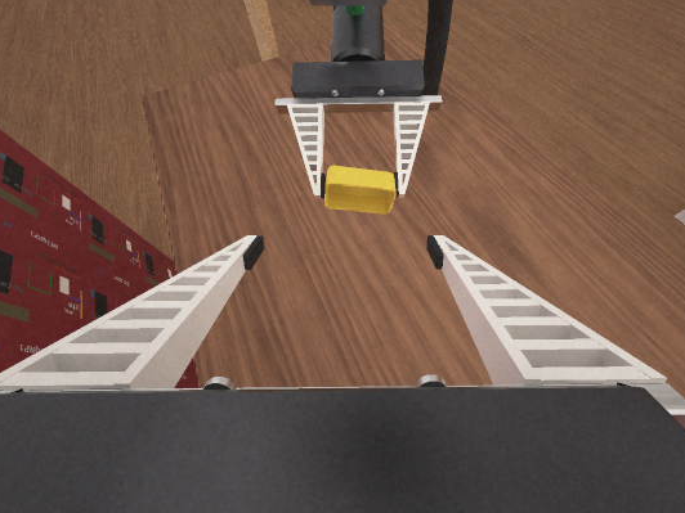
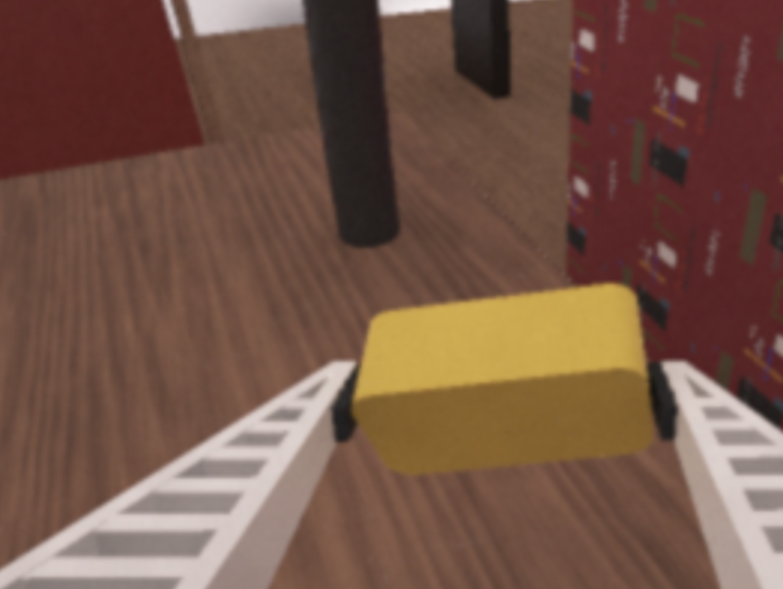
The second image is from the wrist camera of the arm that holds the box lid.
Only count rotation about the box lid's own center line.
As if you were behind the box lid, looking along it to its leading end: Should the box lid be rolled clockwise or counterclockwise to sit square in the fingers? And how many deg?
10° clockwise
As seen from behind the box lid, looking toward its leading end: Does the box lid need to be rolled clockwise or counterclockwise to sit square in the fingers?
clockwise
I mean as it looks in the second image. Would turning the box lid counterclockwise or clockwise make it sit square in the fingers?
clockwise
